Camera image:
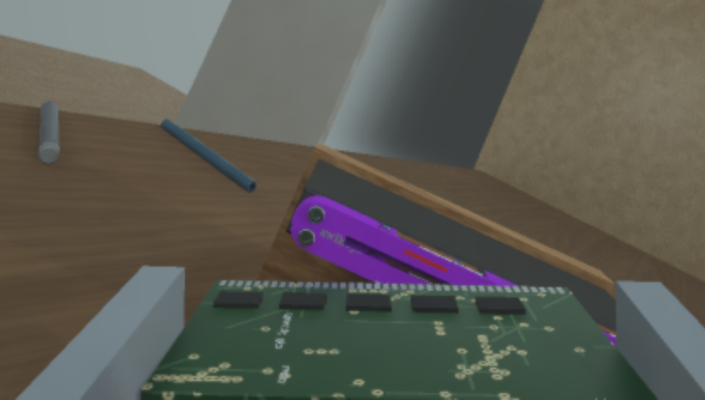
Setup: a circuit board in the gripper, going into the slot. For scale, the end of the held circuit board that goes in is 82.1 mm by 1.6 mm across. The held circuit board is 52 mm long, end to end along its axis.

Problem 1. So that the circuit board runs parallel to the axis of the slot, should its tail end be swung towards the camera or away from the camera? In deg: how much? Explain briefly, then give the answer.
Leading end at [390, 286]
30 mm back along its center line: [394, 342]
If it were straight, that would be at [395, 340]
The difference has a component of 1.6 px away from the camera
At about 5.52 px/mm, that's 1.6 / 5.52 = 0.3 mm
Its tail end leans asin(0.3 / 30) = 1° that way, so its leading end points towards the camera
So: 1 degree towards
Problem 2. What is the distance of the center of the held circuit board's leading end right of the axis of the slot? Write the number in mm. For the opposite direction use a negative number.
-21.8
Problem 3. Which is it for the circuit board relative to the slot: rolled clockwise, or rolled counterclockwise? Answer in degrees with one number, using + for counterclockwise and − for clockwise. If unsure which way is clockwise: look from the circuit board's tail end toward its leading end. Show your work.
Across its leading end, its midline runs from [224, 283] to [558, 290]
Matched to the slot, that would run from [239, 216] to [545, 359]
So it's rolled about 23° counterclockwise
So: 23
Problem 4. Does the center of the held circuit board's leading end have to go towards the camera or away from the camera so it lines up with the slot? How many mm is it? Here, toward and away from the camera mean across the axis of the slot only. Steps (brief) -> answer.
Leading end at [390, 286], slot at [487, 305]
Gap along the axis ≈ 23.2 mm
Pushed straight in, it lands at [387, 257]
Its miss has a component of 75.1 px towards the camera
Scale that way ≈ 3.89 px/mm
Offset = 75.1 / 3.89 = 19.3 mm
So: 19.3 mm away
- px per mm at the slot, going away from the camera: 3.9
